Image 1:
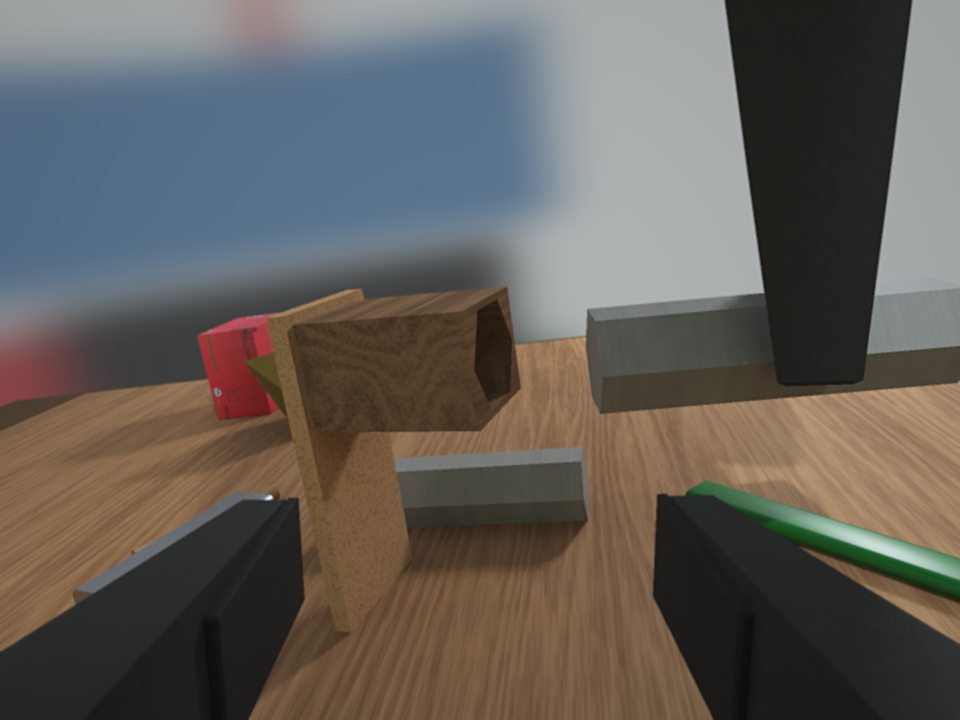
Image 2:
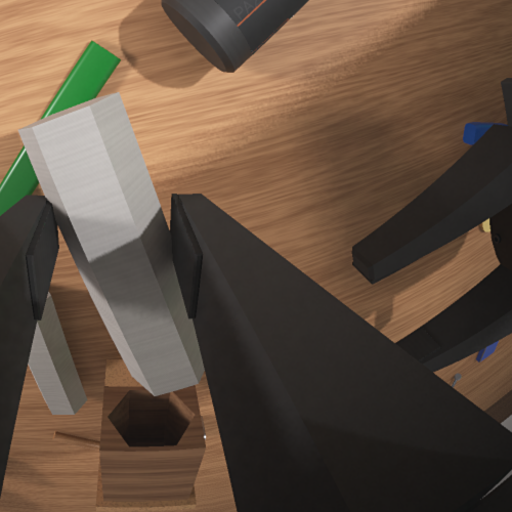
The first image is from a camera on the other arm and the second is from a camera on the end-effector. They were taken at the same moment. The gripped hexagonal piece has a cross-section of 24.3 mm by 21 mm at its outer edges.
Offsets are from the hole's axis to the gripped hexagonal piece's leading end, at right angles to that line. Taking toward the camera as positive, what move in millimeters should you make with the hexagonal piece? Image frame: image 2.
2.2 mm
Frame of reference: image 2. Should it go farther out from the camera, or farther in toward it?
Farther in toward the camera, 2.2 mm.
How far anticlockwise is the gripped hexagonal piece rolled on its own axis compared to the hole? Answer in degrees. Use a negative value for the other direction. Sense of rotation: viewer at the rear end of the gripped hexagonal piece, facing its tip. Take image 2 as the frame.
2
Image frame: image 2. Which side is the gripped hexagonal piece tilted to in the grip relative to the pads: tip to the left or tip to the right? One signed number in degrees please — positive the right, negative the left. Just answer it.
20
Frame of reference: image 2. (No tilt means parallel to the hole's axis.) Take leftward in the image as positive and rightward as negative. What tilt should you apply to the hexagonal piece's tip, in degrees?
20°
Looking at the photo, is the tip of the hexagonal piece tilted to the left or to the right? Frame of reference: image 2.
To the right.
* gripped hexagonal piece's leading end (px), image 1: (593, 360)
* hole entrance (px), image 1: (494, 353)
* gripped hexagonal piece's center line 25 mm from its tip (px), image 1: (705, 350)
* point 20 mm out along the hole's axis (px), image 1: (575, 349)
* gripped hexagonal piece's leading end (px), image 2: (172, 365)
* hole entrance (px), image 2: (151, 416)
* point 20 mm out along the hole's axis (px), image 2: (154, 380)
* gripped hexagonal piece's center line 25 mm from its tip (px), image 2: (144, 302)
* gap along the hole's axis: 25.1 mm
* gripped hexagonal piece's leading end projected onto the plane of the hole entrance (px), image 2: (166, 412)
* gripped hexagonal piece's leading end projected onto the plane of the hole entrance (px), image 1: (489, 365)
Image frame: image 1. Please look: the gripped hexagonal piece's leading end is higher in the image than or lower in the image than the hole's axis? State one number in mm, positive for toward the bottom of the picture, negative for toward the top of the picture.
2.7
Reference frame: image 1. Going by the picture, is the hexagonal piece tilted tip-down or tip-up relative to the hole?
tip-down
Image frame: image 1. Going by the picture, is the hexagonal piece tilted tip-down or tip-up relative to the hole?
tip-down
